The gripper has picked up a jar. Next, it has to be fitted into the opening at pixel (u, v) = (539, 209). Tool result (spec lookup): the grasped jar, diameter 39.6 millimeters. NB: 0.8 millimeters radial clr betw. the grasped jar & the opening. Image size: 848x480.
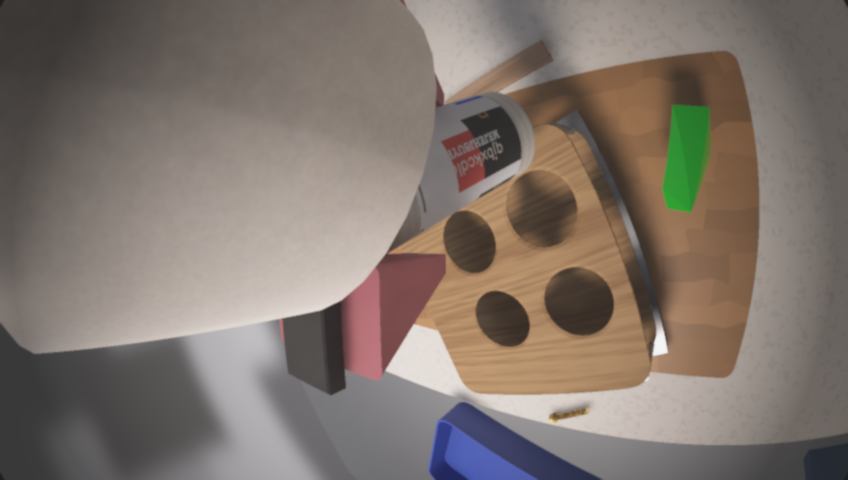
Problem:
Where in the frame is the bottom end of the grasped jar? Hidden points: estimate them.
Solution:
(501, 133)

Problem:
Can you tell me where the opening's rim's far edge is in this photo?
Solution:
(506, 212)

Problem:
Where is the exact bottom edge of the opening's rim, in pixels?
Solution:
(545, 247)

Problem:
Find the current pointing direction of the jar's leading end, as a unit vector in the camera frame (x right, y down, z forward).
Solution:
[0.78, -0.48, 0.39]

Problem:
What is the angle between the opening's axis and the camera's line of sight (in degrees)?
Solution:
25°

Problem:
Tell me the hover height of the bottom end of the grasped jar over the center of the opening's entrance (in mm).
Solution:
25 mm

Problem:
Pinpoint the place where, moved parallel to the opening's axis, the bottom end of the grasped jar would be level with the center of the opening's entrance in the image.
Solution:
(524, 135)

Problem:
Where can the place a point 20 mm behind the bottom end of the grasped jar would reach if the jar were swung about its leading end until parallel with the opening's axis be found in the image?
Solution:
(476, 132)

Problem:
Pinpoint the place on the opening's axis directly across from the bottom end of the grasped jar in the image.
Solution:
(519, 219)

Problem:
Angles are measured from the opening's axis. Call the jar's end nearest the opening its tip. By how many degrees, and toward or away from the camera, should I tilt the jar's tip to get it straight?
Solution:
17 degrees, away from the camera.
